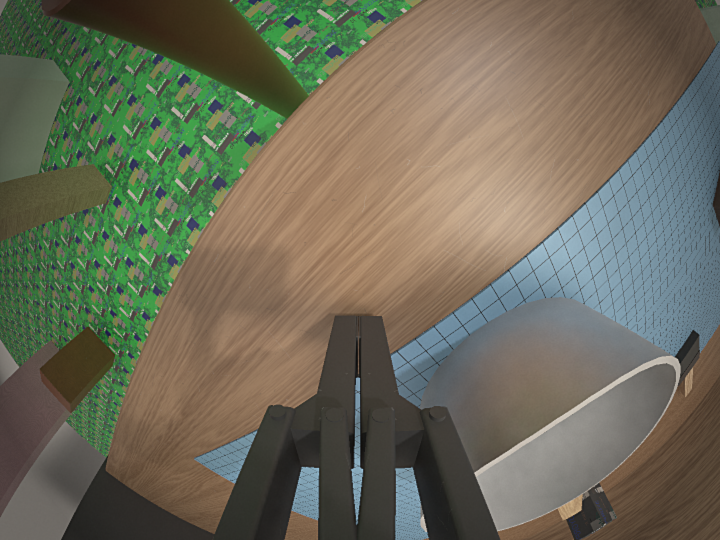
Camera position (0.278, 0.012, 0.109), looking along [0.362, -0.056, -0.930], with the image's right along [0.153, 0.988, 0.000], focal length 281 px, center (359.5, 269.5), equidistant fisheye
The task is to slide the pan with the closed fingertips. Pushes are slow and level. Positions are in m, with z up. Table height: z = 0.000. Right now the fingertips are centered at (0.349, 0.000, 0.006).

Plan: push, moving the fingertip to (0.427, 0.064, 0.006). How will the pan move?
It slides, and turns counterclockwise by about 20° (seen from above).

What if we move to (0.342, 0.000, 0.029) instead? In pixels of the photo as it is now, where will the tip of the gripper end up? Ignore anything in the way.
(354, 358)

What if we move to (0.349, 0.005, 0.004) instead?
(370, 332)
